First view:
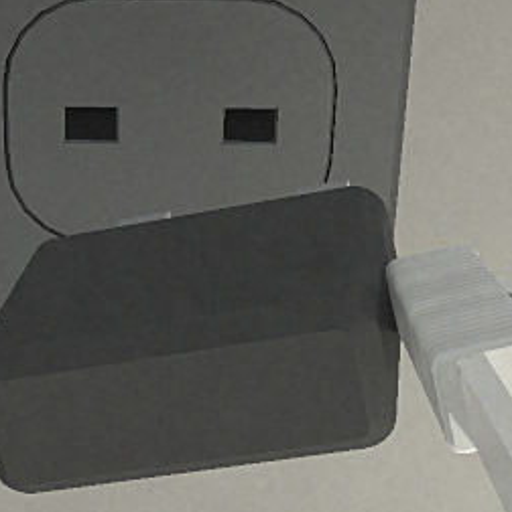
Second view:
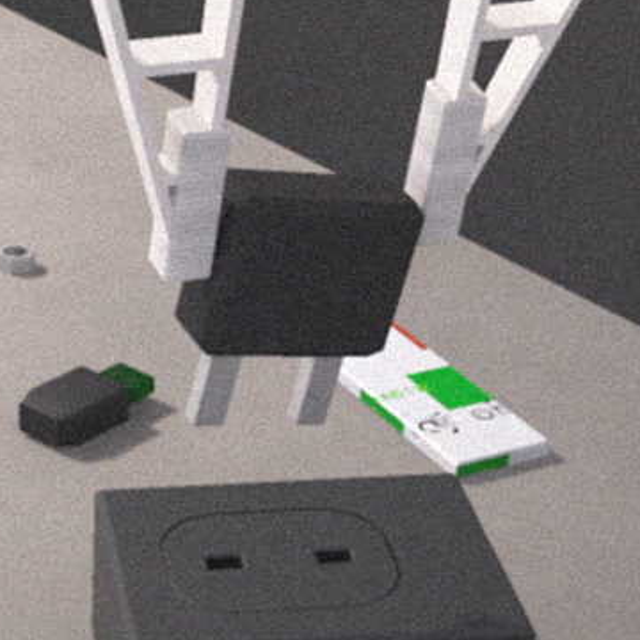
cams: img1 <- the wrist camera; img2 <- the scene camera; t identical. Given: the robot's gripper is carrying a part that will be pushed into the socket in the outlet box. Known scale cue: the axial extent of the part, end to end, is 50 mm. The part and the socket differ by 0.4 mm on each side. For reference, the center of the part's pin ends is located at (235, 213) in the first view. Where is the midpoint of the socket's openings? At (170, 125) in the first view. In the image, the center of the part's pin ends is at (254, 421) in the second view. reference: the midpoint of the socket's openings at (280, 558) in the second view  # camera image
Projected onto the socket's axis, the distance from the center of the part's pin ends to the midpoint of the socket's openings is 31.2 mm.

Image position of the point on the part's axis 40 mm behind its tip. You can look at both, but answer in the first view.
(187, 363)

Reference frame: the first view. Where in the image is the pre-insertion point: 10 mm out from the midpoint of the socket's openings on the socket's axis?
(173, 151)

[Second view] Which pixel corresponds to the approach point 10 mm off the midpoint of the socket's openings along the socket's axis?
(283, 515)

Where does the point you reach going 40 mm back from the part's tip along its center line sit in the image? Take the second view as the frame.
(308, 233)

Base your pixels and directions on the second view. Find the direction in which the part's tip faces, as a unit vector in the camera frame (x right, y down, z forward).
[-0.26, 0.87, 0.41]

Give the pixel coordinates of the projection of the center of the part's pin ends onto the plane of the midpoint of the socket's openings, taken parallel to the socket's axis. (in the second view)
(246, 560)

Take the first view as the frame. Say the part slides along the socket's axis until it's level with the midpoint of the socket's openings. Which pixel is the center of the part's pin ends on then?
(218, 125)

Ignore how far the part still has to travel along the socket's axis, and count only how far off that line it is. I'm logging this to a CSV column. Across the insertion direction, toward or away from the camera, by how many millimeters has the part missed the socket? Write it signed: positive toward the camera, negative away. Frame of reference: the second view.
1.5

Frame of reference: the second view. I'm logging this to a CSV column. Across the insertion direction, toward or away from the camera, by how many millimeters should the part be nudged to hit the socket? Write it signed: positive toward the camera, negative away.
-1.5

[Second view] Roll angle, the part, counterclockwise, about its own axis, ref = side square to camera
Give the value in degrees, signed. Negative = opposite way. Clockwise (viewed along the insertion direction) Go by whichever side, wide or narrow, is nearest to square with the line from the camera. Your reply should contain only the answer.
33

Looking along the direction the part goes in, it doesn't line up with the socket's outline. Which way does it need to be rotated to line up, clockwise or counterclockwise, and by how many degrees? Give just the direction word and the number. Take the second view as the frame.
clockwise 15

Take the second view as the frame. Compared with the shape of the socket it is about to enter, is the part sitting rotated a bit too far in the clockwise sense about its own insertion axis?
No

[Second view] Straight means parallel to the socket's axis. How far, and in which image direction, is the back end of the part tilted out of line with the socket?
11° to the right

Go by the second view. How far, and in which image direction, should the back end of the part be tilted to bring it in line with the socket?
11° to the left

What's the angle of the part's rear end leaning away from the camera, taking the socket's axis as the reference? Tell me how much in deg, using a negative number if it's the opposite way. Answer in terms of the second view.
1

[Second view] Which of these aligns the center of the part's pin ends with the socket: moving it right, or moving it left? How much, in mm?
right, 6.5 mm

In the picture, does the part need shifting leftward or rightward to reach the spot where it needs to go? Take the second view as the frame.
It needs shifting rightward.
